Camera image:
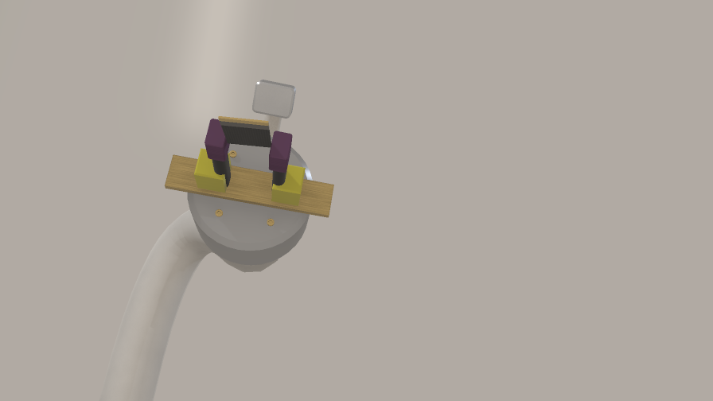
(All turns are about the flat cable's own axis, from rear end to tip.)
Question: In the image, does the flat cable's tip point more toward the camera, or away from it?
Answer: toward
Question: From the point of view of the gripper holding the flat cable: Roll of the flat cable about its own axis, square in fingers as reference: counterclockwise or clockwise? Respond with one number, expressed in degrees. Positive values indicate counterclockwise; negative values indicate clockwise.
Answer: -4.8
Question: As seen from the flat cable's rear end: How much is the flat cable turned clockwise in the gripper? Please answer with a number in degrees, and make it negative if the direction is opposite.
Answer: +4.8
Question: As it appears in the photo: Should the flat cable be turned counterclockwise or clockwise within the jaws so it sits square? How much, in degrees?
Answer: clockwise, 4.8°
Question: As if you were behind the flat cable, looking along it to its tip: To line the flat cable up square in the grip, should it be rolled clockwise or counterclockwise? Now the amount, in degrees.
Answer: counterclockwise, 4.8°
